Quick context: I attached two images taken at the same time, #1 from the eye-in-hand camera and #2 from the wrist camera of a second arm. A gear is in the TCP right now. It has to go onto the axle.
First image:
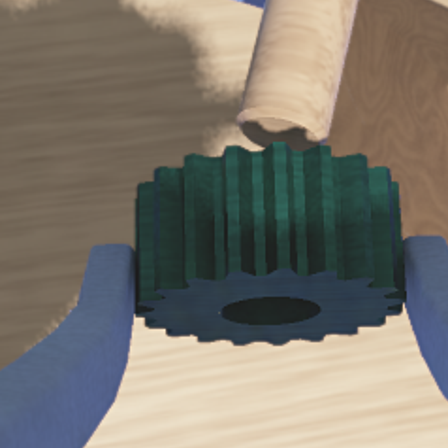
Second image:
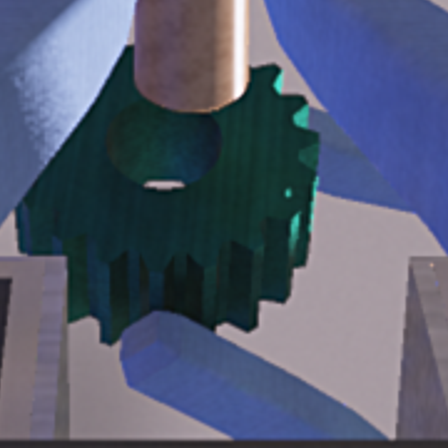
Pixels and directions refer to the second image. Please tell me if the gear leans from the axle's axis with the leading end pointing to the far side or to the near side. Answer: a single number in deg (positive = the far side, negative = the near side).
-14
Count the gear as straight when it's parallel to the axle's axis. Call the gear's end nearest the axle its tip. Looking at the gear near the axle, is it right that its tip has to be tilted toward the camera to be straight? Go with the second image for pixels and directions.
No
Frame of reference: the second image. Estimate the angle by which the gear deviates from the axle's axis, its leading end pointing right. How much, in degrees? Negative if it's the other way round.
0
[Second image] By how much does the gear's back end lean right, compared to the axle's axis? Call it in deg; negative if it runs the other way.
0
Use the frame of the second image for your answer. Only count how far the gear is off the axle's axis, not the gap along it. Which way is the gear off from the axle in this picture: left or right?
left
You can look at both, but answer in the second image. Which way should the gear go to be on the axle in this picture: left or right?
right
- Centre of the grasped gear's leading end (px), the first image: [266, 196]
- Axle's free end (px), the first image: [280, 136]
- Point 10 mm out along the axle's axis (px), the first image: [262, 211]
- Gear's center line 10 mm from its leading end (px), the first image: [268, 275]
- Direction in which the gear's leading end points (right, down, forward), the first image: [-0.02, -0.96, 0.28]
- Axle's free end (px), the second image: [190, 84]
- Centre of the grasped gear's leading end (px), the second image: [164, 140]
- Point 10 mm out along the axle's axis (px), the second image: [190, 164]
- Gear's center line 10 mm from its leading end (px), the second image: [164, 200]
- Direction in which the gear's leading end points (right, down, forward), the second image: [-0.01, -0.73, -0.68]
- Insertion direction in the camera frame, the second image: [-0.01, -0.88, -0.48]
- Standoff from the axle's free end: 6.9 mm
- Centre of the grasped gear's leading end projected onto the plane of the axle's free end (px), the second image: [164, 84]
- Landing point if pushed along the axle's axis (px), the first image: [278, 145]
